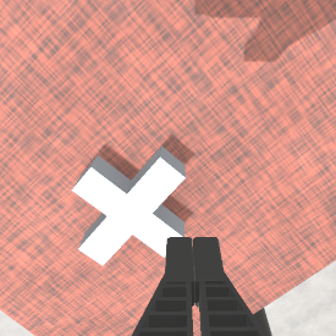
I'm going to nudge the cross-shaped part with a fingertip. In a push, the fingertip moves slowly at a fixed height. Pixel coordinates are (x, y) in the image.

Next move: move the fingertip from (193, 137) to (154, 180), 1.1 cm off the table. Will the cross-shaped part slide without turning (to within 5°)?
Yes
